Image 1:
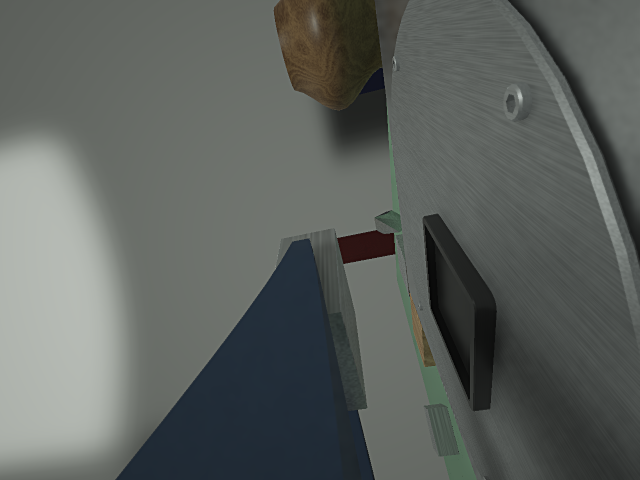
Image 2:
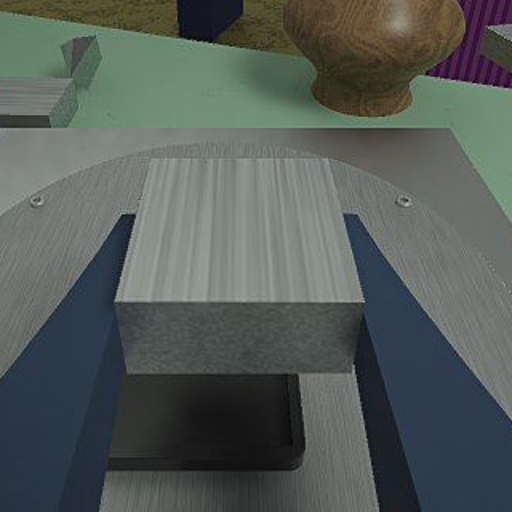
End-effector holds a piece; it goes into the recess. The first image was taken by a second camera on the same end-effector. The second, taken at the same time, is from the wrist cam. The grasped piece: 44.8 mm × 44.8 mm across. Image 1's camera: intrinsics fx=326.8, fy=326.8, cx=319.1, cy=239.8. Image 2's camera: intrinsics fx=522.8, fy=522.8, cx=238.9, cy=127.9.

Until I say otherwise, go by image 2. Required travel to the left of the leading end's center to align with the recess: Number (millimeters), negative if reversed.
+10
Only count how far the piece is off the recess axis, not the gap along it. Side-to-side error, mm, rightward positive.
10 mm
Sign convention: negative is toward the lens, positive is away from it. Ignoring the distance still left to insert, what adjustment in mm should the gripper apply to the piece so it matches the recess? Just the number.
6
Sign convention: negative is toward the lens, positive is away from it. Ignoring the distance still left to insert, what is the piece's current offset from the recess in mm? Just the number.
-6
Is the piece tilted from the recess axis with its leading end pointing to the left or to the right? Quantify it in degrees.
0°
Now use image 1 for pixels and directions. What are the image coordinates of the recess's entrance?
x=445, y=307
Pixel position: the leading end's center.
x=350, y=312
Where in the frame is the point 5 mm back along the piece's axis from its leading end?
x=336, y=314
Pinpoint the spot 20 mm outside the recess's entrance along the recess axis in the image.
x=391, y=316
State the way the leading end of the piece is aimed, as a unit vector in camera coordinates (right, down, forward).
[0.97, -0.20, -0.12]
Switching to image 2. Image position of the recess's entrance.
x=202, y=358
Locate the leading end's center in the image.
x=239, y=286
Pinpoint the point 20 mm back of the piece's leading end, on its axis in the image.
x=239, y=222
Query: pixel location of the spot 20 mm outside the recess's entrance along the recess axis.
x=199, y=310
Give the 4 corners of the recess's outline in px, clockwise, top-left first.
x=133, y=292, x=280, y=292, x=292, y=445, x=99, y=445
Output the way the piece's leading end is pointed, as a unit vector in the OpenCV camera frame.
[0.00, 0.85, 0.52]
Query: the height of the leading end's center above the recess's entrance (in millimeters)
35 mm
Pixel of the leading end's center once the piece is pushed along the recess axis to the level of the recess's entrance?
x=239, y=374
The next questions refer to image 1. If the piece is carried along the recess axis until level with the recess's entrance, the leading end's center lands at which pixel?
x=449, y=295
